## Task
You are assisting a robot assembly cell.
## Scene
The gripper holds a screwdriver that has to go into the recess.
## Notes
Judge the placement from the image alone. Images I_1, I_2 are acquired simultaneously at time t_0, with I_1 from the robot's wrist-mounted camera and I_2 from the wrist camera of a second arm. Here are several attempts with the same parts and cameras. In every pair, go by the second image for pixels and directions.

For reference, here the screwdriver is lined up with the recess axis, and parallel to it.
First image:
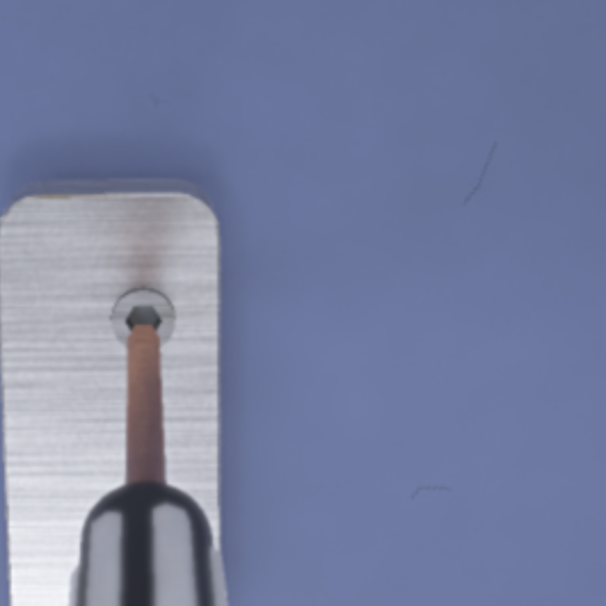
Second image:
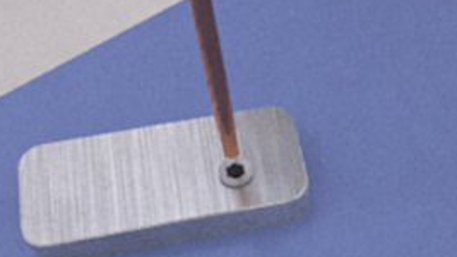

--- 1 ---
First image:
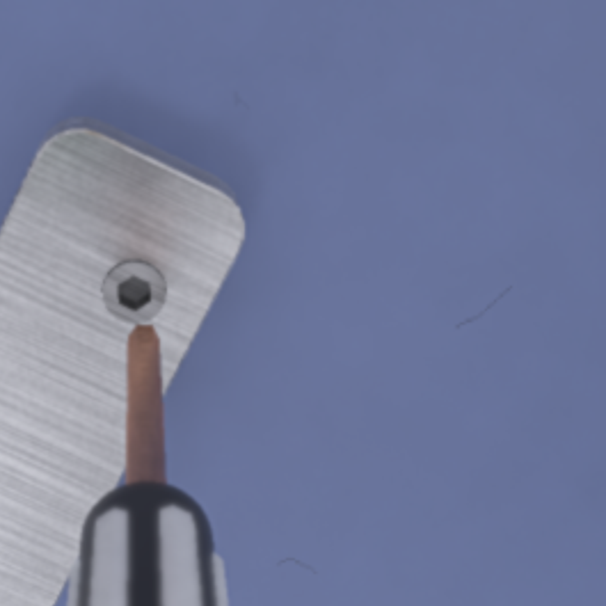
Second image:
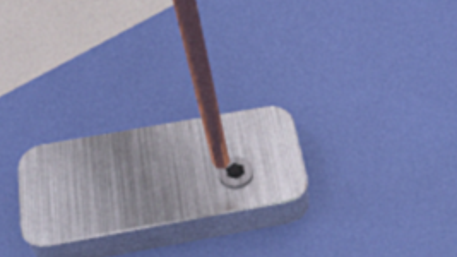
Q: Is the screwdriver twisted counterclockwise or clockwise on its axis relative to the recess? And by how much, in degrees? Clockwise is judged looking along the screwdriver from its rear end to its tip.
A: Counterclockwise, 22 degrees
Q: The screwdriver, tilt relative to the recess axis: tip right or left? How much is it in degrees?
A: 0 degrees
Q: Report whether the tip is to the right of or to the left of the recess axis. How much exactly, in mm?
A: Left, 3.0 mm
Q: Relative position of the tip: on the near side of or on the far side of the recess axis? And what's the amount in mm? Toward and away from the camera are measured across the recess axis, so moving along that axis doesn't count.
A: Near side, 2.7 mm
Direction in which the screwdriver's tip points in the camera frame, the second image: [-0.01, 0.48, 0.88]

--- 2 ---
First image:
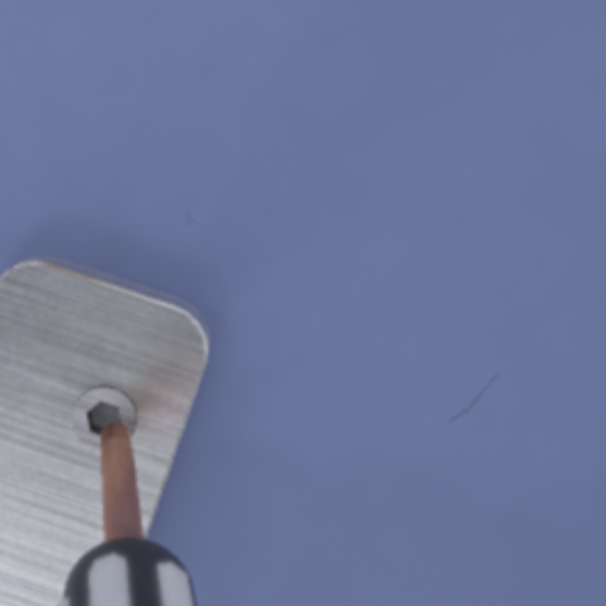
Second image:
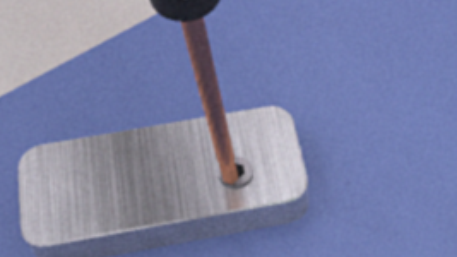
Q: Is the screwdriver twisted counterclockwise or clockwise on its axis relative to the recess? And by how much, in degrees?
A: Counterclockwise, 1 degree
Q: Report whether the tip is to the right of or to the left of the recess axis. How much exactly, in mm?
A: Left, 1.5 mm
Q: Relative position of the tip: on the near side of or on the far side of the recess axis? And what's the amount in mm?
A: Near side, 2.2 mm
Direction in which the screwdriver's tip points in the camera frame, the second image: [-0.03, 0.38, 0.92]

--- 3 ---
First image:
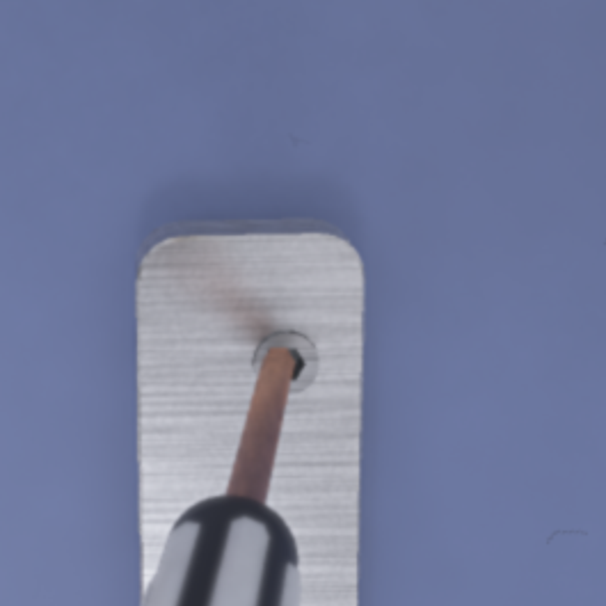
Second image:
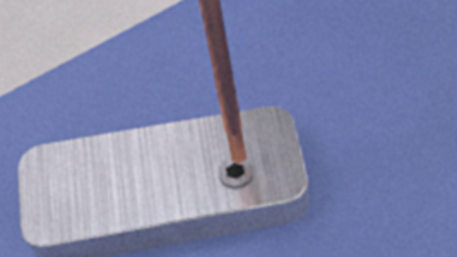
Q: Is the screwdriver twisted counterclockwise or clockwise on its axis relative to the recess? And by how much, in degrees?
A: 0 degrees
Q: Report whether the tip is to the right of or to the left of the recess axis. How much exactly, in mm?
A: Right, 1.5 mm
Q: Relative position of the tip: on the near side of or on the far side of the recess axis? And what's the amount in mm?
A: Far side, 1.4 mm
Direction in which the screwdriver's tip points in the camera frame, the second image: [0.02, 0.61, 0.79]

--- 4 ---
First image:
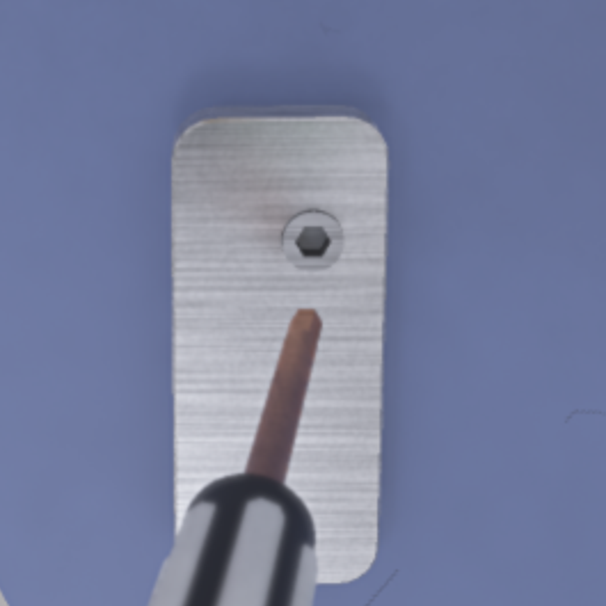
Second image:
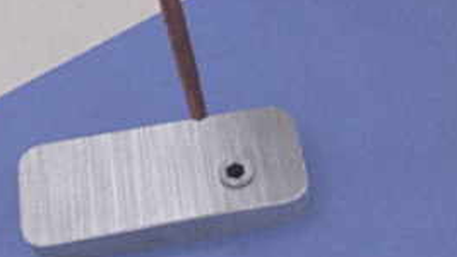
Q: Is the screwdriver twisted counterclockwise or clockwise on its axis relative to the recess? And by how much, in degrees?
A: 0 degrees
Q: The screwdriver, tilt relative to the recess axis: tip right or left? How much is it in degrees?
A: Right, 1 degree
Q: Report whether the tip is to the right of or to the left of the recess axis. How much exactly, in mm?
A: Left, 5.5 mm
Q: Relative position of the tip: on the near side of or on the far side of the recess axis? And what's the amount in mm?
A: Far side, 2.3 mm
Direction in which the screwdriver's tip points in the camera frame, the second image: [0.03, 0.59, 0.81]

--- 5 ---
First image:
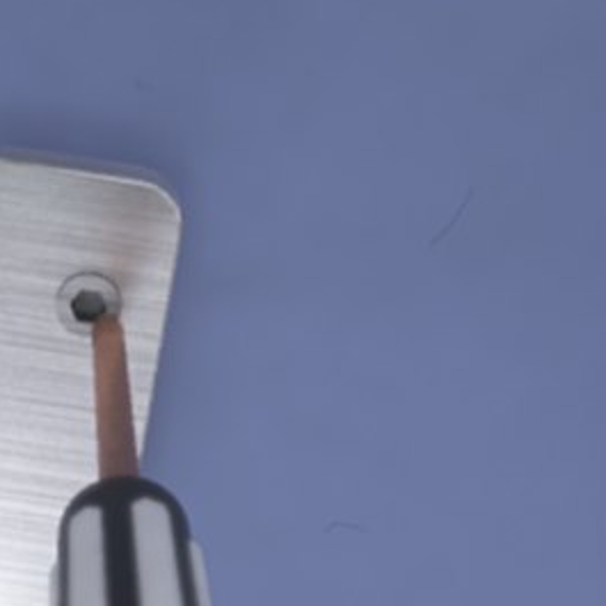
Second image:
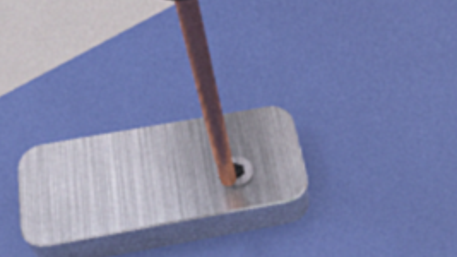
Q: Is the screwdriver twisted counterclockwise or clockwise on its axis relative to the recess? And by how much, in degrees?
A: Counterclockwise, 10 degrees
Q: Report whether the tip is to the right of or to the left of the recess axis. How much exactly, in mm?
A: Left, 2.2 mm
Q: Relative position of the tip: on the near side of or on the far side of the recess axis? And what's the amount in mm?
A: Near side, 2.9 mm
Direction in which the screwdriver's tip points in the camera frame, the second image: [-0.01, 0.45, 0.89]
